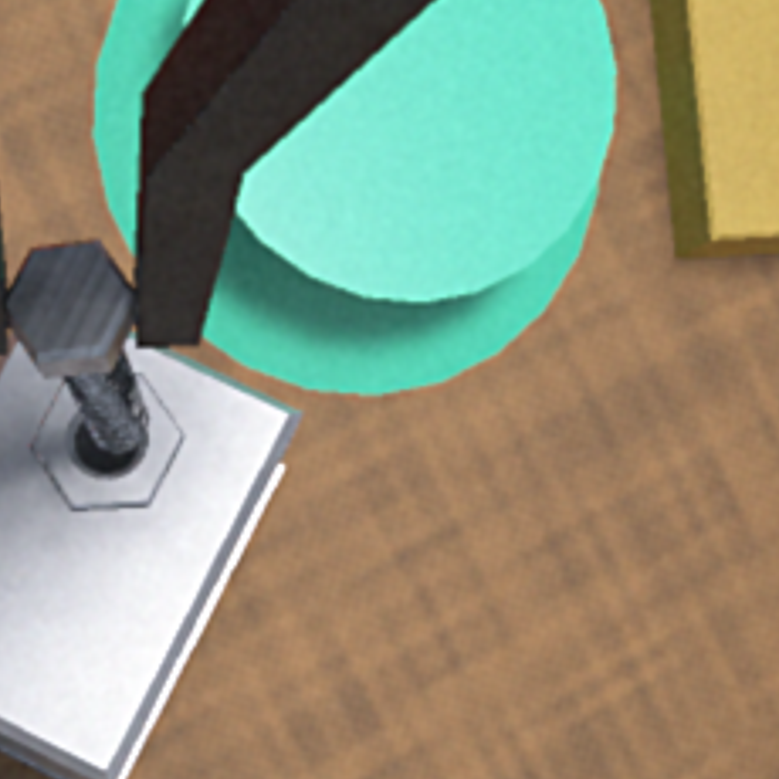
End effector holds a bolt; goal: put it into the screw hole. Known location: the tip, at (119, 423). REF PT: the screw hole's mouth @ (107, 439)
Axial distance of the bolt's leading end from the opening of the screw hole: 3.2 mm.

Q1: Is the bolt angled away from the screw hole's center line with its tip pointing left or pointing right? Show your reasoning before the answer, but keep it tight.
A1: Tip at (119, 423)
30 mm back along its center line: (84, 340)
If it were straight, that would be at (125, 337)
The difference has a component of 41.3 px left
At about 9.1 px/mm, that's 41.3 / 9.1 = 4.5 mm
Its back end leans asin(4.5 / 30) = 9° that way, so its tip points right
Answer: Right

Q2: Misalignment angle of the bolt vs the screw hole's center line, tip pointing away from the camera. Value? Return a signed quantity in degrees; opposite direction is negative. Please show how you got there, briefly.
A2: Tip at (119, 423)
30 mm back along its center line: (84, 340)
If it were straight, that would be at (125, 337)
The difference has a component of 3.2 px towards the camera
At about 8.8 px/mm, that's 3.2 / 8.8 = 0.4 mm
Its back end leans asin(0.4 / 30) = 1° that way, so its tip points away from the camera
Answer: +1
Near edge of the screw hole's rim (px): (105, 471)
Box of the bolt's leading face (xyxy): [90, 395, 149, 452]
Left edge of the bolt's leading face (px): (90, 423)
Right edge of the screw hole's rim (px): (140, 440)
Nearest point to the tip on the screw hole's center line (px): (107, 431)
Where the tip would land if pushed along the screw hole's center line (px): (119, 431)
